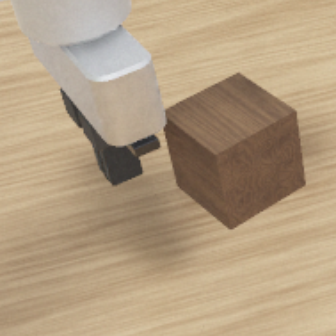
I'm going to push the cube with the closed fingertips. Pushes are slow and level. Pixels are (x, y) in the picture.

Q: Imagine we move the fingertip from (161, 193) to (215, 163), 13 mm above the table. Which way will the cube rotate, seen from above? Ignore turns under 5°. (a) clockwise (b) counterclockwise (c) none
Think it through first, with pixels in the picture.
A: In the picture, it goes mostly right.
The center of mass is at (234, 149). Projected to the push's height, it's at (238, 168).
The push's line passes above the center of mass.
Pushing right, above the center of mass, turns it clockwise.
Answer: a
